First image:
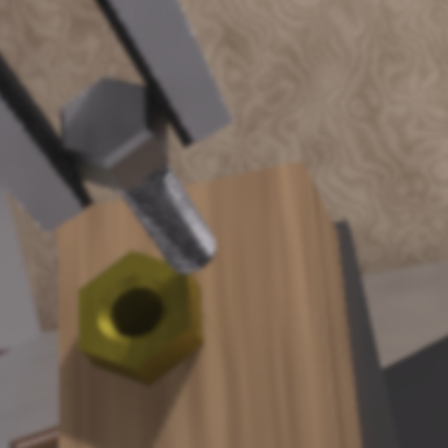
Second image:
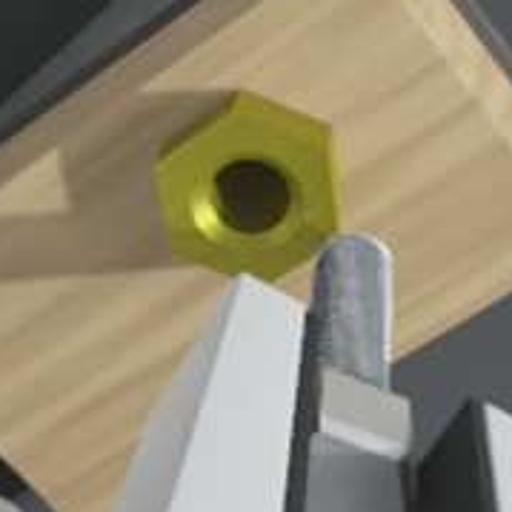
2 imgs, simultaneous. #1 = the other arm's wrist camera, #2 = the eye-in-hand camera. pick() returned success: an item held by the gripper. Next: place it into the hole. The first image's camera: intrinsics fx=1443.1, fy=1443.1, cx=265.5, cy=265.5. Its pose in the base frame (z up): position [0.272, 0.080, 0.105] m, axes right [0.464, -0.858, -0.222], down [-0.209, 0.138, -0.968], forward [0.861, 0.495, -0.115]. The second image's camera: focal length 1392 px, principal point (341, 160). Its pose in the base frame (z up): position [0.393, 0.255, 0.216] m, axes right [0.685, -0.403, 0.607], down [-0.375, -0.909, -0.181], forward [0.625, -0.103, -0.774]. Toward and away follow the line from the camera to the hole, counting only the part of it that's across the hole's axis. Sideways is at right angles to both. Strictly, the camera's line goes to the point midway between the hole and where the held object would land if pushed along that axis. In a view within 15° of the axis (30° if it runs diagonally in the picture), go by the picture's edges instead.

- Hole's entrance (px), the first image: (133, 308)
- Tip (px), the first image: (191, 251)
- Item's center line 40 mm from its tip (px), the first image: (117, 138)
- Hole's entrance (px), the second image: (247, 202)
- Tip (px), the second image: (354, 265)
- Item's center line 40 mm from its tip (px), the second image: (334, 458)
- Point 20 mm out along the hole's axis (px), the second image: (227, 278)
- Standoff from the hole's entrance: 0.0040 m
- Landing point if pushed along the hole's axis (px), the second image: (355, 250)
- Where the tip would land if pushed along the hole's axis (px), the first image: (198, 261)
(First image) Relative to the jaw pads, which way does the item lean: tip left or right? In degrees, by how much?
0 deg
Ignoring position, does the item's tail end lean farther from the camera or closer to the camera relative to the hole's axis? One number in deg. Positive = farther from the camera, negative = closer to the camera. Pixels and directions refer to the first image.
-1
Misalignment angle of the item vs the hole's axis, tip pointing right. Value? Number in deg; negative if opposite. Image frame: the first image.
0
